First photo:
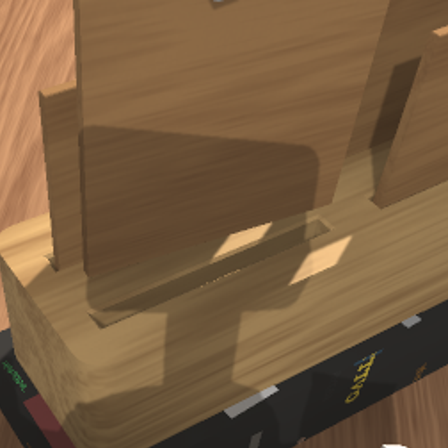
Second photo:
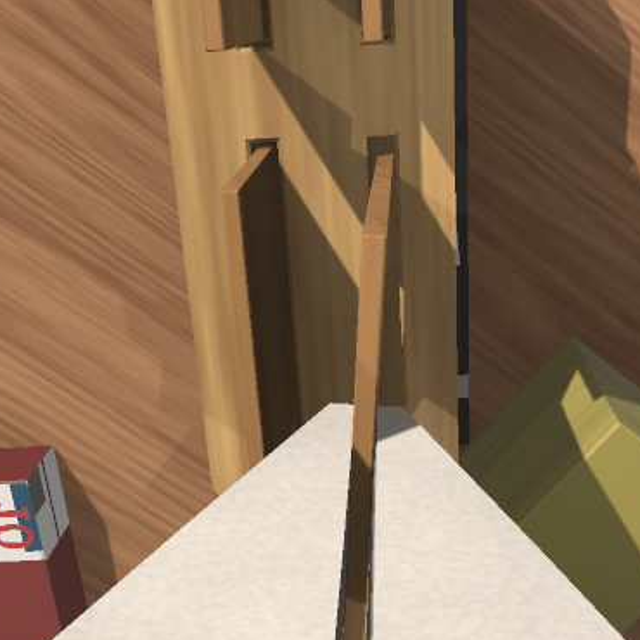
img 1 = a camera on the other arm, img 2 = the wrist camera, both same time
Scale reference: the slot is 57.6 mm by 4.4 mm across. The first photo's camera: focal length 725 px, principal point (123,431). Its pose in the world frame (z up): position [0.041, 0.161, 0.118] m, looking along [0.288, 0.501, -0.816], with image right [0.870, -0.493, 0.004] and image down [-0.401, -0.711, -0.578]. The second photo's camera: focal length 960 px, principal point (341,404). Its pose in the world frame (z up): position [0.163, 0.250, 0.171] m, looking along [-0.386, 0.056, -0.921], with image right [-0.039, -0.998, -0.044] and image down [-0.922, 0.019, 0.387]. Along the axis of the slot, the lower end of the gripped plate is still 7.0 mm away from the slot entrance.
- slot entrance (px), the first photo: (217,267)
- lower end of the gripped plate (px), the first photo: (213,236)
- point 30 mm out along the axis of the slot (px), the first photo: (236,135)
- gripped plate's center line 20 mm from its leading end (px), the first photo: (225,144)
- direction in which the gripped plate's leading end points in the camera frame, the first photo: [-0.01, 0.60, 0.80]
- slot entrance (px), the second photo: (387,311)
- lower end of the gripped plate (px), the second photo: (376,328)
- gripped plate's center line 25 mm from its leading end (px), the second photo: (371,381)
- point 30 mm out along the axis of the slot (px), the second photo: (387,375)
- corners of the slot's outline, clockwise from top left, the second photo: (366,137), (394,135), (405,463), (381,464)
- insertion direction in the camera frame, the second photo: [0.04, -0.39, 0.92]
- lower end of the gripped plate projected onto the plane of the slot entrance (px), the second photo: (376,315)
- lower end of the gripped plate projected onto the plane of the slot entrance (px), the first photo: (209,263)

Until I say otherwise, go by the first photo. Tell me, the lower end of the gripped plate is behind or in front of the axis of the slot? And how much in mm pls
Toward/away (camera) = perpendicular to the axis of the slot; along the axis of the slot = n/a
1 mm behind

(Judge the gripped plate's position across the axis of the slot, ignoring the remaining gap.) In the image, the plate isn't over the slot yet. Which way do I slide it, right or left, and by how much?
Right, 2 mm

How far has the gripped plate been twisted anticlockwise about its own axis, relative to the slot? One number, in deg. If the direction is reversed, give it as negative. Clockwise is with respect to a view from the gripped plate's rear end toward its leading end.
-5.5

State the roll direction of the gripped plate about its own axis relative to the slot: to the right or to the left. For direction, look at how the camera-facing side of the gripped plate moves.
left

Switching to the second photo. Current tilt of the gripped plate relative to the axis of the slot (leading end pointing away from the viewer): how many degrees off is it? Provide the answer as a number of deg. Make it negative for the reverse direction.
1.1

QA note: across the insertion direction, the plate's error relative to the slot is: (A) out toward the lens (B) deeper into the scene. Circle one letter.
B

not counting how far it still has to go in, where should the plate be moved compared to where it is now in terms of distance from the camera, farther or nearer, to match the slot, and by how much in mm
nearer, 1 mm
